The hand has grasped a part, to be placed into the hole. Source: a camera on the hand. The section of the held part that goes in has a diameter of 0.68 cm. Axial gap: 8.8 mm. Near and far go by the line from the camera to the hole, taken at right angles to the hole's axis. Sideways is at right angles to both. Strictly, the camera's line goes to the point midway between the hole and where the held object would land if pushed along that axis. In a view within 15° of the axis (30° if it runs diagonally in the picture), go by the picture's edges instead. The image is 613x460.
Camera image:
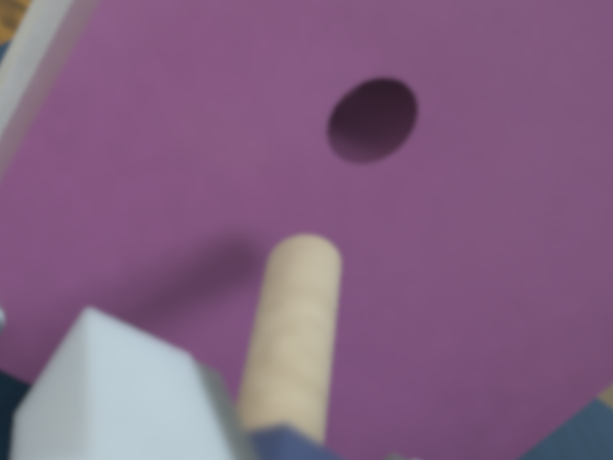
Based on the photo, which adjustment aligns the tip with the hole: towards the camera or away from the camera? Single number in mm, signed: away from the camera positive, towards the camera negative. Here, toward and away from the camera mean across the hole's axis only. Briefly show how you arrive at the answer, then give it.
Tip at (303, 266), hole at (371, 122)
Gap along the axis ≈ 8.8 mm
Pushed straight in, it lands at (286, 228)
Its miss has a component of 43.9 px away from the camera
Scale that way ≈ 8.79 px/mm
Offset = 43.9 / 8.79 = 5.0 mm
So: -5.0

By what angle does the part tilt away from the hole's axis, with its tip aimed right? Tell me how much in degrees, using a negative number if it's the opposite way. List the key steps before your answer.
Tip at (303, 266)
20 mm back along its center line: (284, 387)
If it were straight, that would be at (354, 382)
The difference has a component of 62.6 px left
At about 13.16 px/mm, that's 62.6 / 13.16 = 4.8 mm
Its tail end leans asin(4.8 / 20) = 14° that way, so its tip points right
So: 14

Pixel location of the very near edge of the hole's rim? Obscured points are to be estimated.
(353, 87)

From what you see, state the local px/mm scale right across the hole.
12.1

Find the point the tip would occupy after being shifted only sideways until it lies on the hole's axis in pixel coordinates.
(398, 155)
